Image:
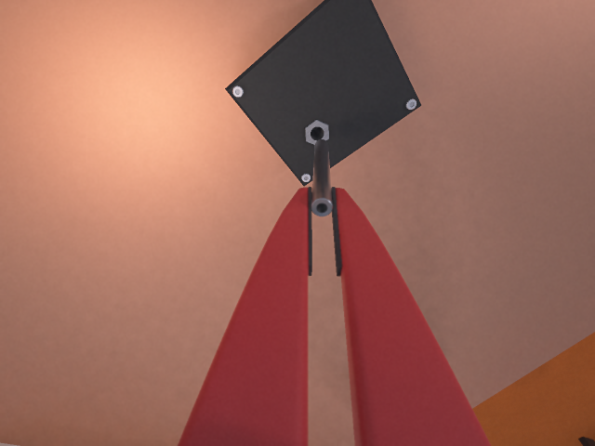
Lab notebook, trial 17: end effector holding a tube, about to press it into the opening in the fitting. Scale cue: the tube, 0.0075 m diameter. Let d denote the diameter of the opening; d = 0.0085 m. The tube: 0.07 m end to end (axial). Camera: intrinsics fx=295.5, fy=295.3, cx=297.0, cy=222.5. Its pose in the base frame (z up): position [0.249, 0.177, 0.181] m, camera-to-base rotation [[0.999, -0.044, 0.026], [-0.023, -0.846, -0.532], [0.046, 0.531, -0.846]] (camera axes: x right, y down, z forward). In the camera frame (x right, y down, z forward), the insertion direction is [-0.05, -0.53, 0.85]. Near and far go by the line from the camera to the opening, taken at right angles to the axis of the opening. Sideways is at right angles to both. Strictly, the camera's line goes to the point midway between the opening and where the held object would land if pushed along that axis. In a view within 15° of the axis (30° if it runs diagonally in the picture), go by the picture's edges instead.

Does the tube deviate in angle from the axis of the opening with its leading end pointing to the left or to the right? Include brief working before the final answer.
Leading end at [321, 146]
50 mm back along its center line: [321, 184]
If it were straight, that would be at [335, 184]
The difference has a component of 13.0 px to the left
At about 2.49 px/mm, that's 13.0 / 2.49 = 5.2 mm
Its back end leans asin(5.2 / 50) = 6° that way, so its leading end points to the right
Answer: Right

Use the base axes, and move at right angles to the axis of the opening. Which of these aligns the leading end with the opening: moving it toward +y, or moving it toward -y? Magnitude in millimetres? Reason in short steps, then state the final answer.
Move to the right ≈ 0.1 mm, along [0.93, 0.36, 0.00]
Move further from the camera ≈ -0.4 mm, along [0.36, -0.93, 0.00]
y: 0.1 × 0.36 + -0.4 × -0.93 = 0.4 mm
Answer: 0.4 mm +y

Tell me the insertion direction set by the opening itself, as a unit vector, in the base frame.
[0.00, 0.00, -1.00]

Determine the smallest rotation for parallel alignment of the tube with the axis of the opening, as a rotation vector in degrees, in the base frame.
[0, 6, 0]

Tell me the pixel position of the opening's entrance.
[317, 133]

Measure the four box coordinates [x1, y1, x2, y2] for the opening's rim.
[310, 126, 324, 140]

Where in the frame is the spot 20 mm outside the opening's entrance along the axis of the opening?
[320, 143]

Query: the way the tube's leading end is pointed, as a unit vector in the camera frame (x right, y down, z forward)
[0.07, -0.53, 0.84]

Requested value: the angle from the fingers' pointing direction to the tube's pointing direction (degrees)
15

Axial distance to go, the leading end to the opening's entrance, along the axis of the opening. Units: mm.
23.0 mm

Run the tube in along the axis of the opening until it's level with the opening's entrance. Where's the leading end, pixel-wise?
[317, 134]

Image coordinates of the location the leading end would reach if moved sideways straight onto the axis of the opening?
[321, 145]
